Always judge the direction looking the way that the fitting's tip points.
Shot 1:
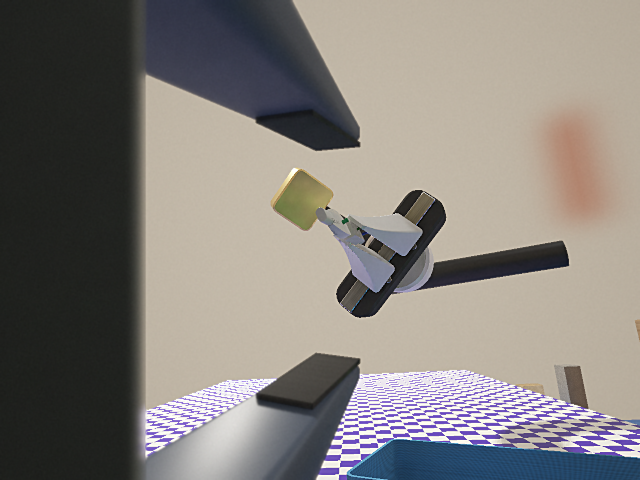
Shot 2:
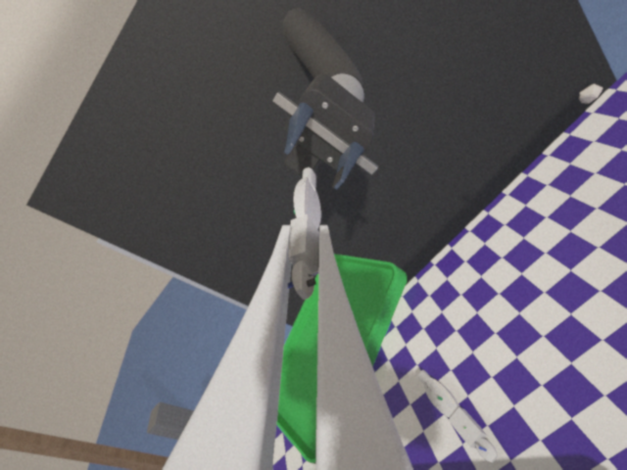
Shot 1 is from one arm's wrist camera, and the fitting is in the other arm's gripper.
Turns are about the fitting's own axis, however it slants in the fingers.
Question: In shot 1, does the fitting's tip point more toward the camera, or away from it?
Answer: toward
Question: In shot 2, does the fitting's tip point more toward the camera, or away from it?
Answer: away
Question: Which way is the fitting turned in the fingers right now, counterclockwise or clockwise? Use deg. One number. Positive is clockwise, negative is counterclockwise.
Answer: -26.2
